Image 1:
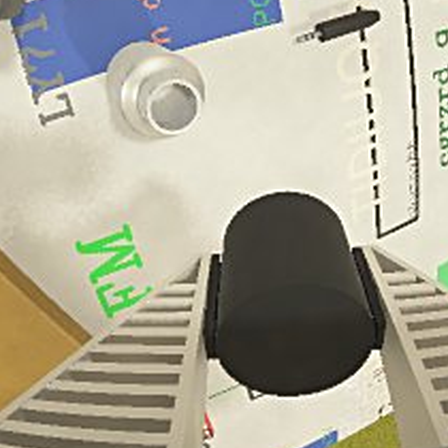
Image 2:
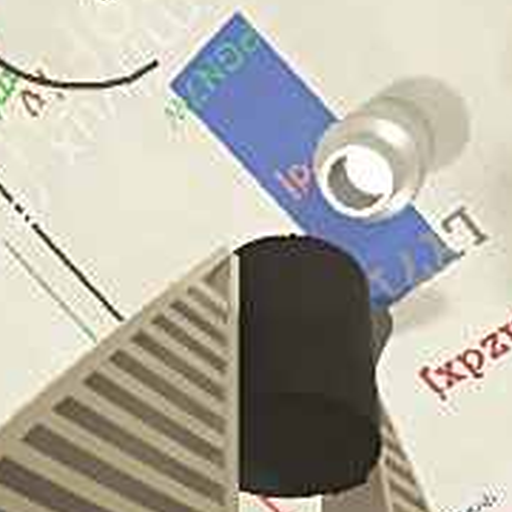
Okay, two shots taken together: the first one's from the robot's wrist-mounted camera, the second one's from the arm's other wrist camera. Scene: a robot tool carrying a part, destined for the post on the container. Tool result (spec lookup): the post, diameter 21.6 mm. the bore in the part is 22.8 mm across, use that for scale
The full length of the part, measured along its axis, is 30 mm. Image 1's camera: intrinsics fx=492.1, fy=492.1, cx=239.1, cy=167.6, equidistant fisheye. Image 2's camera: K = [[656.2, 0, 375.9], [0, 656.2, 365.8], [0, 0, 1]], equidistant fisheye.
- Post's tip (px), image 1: [174, 107]
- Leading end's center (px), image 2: [290, 295]
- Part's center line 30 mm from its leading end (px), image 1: [295, 345]
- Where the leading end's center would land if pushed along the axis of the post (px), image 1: [174, 129]
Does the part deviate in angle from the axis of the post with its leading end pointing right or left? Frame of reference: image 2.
Left
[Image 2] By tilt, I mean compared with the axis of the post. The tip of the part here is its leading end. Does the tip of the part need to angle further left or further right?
Further right
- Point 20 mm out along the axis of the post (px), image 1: [190, 122]
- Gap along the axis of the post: 88 mm
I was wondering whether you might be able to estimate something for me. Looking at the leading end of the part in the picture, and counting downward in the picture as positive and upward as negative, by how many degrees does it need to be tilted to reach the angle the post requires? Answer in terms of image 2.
+19°
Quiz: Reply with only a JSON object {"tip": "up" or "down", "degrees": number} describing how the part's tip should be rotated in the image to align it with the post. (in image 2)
{"tip": "down", "degrees": 19}
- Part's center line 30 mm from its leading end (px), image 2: [284, 449]
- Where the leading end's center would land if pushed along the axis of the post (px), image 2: [382, 169]
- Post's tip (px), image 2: [356, 181]
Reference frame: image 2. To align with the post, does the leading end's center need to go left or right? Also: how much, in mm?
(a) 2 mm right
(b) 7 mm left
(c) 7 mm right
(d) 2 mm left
b
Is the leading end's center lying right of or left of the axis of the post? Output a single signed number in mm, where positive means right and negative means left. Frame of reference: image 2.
7
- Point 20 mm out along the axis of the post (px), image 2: [340, 200]
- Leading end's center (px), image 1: [284, 245]
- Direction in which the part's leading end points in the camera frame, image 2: [-0.06, -0.76, 0.65]
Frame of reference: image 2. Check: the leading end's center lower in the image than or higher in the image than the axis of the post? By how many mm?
Higher, 4 mm
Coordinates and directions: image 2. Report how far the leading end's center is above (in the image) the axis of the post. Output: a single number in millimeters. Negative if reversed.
4
